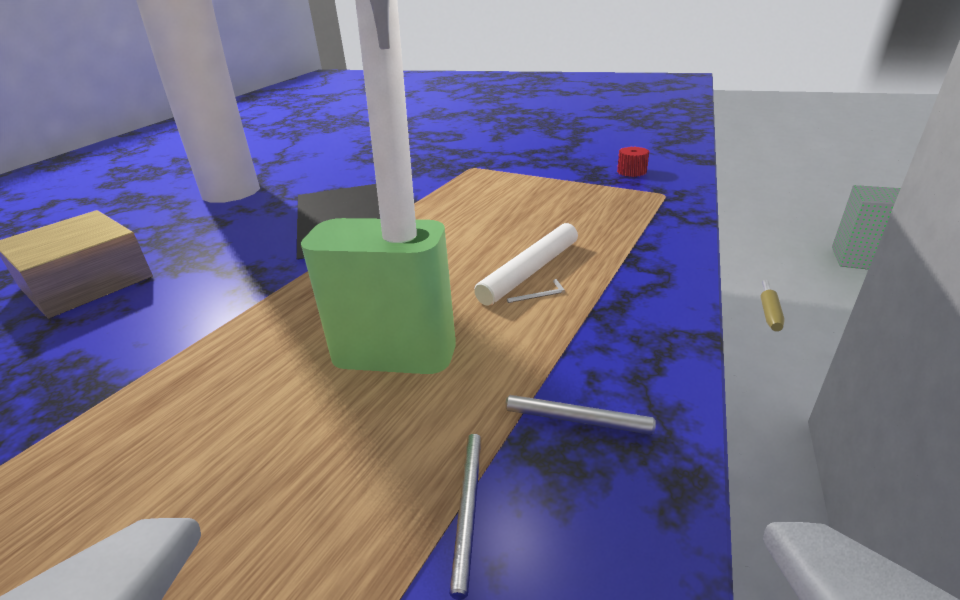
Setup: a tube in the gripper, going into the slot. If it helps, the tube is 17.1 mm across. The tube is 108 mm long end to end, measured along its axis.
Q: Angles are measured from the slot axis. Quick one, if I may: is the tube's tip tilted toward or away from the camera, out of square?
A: Toward
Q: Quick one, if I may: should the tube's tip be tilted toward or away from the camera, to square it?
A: Away
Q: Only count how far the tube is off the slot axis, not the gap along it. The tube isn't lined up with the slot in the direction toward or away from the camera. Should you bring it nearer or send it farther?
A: Farther
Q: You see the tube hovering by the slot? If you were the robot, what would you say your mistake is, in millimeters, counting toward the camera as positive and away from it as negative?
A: +4.3 mm
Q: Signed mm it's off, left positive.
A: 6.3 mm
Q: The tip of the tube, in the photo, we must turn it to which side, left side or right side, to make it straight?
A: right
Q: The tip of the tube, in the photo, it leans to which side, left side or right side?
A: left
